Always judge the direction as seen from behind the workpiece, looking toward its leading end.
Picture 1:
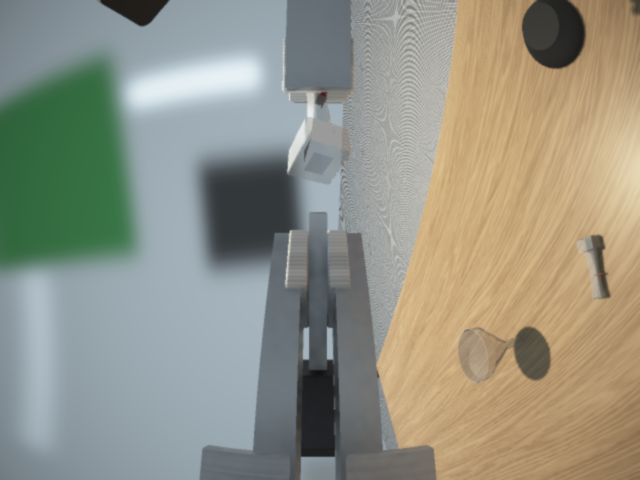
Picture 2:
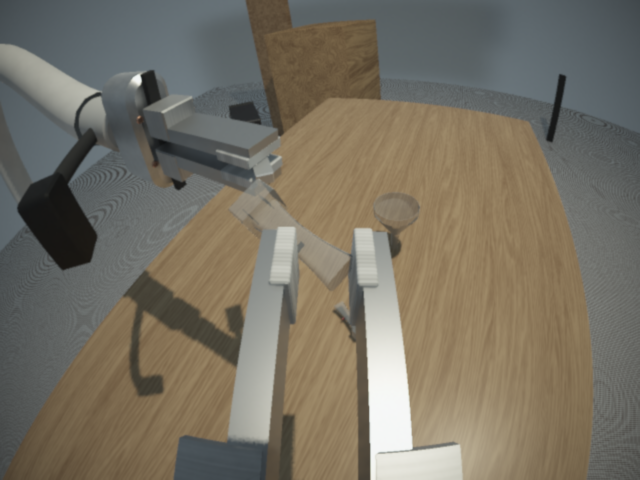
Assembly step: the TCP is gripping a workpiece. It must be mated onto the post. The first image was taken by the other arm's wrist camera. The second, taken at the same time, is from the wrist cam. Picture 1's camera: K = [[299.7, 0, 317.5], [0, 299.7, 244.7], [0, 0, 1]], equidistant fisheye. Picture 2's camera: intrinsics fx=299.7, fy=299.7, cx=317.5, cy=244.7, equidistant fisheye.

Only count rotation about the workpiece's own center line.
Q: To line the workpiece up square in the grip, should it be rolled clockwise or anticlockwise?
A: Clockwise

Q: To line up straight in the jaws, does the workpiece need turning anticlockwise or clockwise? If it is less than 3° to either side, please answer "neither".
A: Clockwise
